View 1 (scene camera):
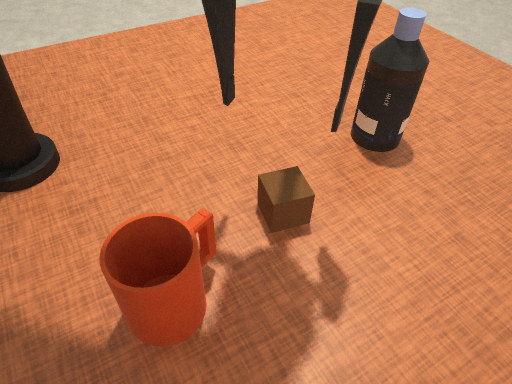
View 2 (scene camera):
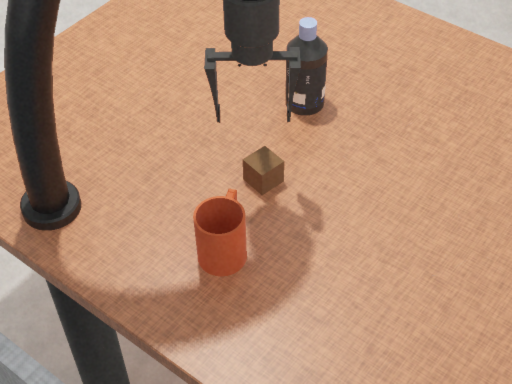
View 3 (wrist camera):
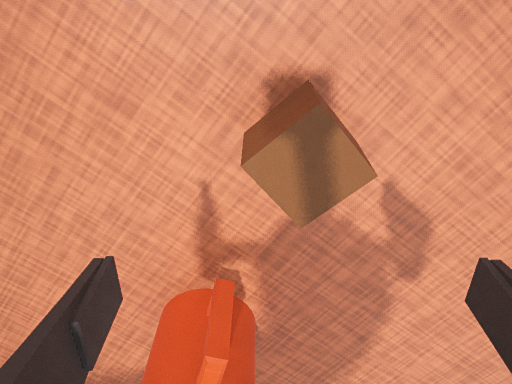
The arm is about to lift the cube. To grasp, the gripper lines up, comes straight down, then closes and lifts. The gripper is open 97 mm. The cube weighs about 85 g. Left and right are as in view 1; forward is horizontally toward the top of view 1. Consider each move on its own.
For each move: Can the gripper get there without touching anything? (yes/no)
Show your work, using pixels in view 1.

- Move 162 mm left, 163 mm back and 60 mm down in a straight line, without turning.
Path of the gripper's tip: [280, 114] to [61, 311]
Height above the table: 126 mm to 66 mm
After 162 mm, a finger hits the mug at [193, 260].
Answer: no

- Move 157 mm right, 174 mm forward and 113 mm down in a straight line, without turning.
Path of the gripper's tip: [280, 114] to [378, 111]
Height above the table: 126 mm to 13 mm
After 155 mm, a finger hits the bottle at [408, 71].
Answer: no

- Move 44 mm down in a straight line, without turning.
Path of the gripper's tip: [280, 114] to [277, 151]
Height above the table: 126 mm to 82 mm
Nothing is in the way.
Answer: yes

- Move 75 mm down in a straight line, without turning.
Path of the gripper's tip: [280, 114] to [275, 173]
Height above the table: 126 mm to 51 mm
Nothing is in the way.
Answer: yes

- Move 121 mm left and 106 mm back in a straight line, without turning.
Path of the gripper's tip: [280, 114] to [117, 197]
Height above the table: 126 mm to 126 mm
Nothing is in the way.
Answer: yes
